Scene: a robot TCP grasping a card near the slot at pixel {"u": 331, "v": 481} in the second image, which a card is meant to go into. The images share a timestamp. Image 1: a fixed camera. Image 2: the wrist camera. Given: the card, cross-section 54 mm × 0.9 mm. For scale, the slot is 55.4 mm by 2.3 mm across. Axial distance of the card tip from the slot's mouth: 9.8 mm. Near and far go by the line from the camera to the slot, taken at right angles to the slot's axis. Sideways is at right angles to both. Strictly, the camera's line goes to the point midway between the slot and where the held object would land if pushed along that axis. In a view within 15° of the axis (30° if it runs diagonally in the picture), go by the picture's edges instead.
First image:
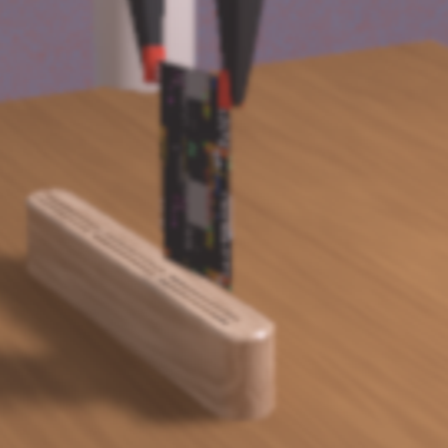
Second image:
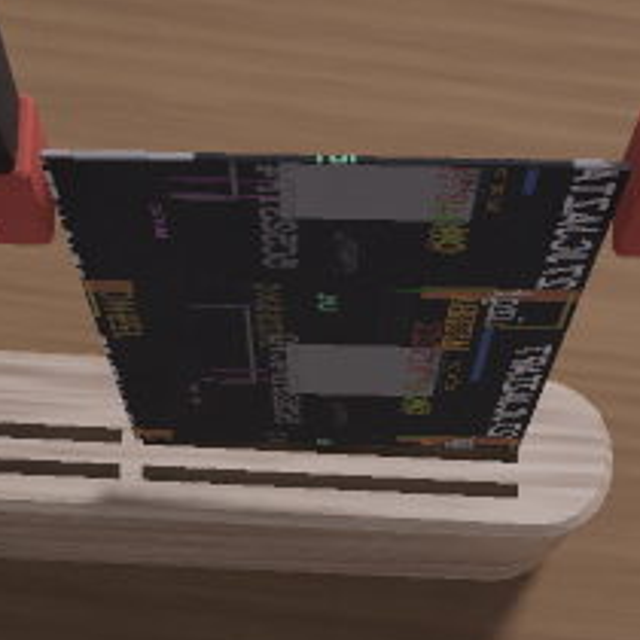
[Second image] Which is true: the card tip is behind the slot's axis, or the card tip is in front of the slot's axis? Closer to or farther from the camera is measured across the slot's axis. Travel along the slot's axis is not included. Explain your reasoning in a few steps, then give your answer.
The second image: leading end at [326, 441], slot at [331, 481]
The first image: leading end at [196, 275], slot at [191, 300]
Let g be the gap along the axis, d the offset away from the second image's camera, and s the offset to the right in the second image
s ≈ -2.7 mm
In the second image it looks 5.0 mm out along the axis: 0.26 g + 0.97 d + 0.02 s = 5.0
In the first image it looks 10.3 mm out along the axis: 0.92 g + 0.08 d - 0.39 s = 10.3
Solving: g = 9.8 mm, d = 2.6 mm
Answer: behind
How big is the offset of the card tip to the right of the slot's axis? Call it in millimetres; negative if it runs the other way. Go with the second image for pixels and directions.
-2.7
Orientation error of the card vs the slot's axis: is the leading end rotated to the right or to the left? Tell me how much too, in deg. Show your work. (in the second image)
Leading end at [326, 441]
50 mm back along its center line: [330, 308]
If it were straight, that would be at [369, 324]
The difference has a component of 42.9 px to the left
At about 8.94 px/mm, that's 42.9 / 8.94 = 4.8 mm
Its rear end leans asin(4.8 / 50) = 6° that way, so its leading end points to the right
Answer: right, 6 degrees
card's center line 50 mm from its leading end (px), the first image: [194, 156]
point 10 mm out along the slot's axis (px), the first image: [191, 277]
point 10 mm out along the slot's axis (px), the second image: [338, 465]
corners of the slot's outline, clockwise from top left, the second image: [142, 464], [517, 483], [517, 498], [141, 480]
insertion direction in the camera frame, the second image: [-0.07, 0.16, 0.98]
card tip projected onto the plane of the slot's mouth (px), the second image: [320, 459]
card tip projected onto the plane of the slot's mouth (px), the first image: [196, 297]
